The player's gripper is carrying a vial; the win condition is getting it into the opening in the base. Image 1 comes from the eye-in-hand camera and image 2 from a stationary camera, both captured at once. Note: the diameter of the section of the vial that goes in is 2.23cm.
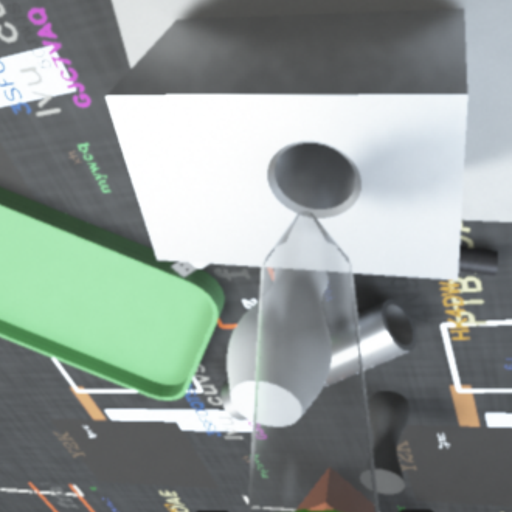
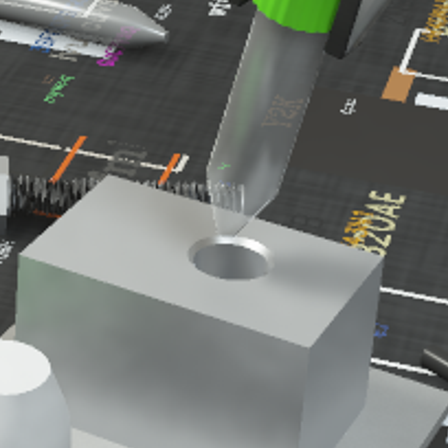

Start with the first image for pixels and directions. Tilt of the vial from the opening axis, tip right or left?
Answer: Left
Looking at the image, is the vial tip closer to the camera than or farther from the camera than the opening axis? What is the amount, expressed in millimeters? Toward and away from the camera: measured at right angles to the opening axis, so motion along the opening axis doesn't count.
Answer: Farther, 4.8 mm
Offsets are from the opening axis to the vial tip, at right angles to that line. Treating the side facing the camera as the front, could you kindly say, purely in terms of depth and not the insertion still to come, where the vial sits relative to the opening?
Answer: Behind it
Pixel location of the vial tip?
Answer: [305, 219]
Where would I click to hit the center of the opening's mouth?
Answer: [313, 181]
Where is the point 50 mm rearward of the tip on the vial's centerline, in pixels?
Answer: [309, 377]
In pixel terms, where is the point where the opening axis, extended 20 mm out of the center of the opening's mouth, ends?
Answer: [299, 227]
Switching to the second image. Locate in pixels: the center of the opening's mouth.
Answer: [231, 257]
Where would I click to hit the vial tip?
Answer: [225, 232]
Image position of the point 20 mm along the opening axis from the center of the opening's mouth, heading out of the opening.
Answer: [236, 201]
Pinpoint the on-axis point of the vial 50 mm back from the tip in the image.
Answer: [268, 99]
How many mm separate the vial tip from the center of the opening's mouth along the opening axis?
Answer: 11.0 mm
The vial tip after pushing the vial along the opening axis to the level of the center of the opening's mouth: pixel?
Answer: [222, 263]
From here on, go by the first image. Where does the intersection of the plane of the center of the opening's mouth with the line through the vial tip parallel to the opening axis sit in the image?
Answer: [312, 194]
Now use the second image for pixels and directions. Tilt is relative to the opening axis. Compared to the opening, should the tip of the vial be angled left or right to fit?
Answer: Right.
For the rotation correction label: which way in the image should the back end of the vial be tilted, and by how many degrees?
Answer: Left, 10°
